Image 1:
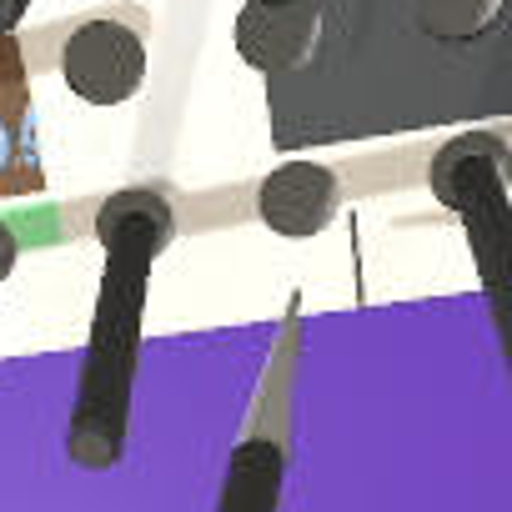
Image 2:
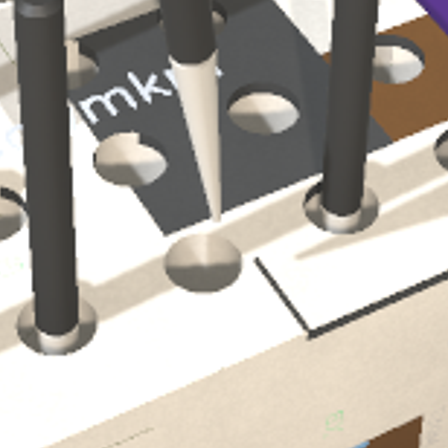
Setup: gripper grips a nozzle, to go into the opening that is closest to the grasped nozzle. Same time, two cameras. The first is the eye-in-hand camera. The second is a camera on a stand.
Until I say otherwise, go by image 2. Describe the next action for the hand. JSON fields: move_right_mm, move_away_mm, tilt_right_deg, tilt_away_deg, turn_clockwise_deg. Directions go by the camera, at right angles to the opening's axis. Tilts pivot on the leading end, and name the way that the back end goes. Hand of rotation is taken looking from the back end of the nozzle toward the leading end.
{"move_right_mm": -1.8, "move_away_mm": 6.0, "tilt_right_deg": 5, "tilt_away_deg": 8, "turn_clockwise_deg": 0}
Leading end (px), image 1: (296, 291)
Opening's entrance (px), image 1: (299, 199)
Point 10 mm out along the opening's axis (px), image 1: (300, 227)
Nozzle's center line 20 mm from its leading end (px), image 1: (277, 375)
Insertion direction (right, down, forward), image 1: [0.12, -0.56, 0.82]
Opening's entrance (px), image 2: (203, 262)
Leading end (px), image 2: (217, 218)
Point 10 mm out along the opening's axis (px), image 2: (204, 215)
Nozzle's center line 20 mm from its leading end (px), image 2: (204, 130)
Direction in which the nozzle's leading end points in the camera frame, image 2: [0.07, 0.67, 0.74]
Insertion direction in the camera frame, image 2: [-0.02, 0.76, 0.65]
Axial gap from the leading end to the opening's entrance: 16.1 mm
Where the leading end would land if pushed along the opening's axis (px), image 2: (215, 296)
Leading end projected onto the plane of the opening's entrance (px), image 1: (294, 243)
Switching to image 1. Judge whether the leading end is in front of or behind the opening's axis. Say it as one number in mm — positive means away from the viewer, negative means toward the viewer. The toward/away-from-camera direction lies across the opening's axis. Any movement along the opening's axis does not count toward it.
6.2
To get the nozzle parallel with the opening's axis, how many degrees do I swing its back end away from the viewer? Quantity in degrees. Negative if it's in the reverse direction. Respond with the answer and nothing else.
-5
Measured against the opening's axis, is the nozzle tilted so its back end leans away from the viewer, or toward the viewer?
Away
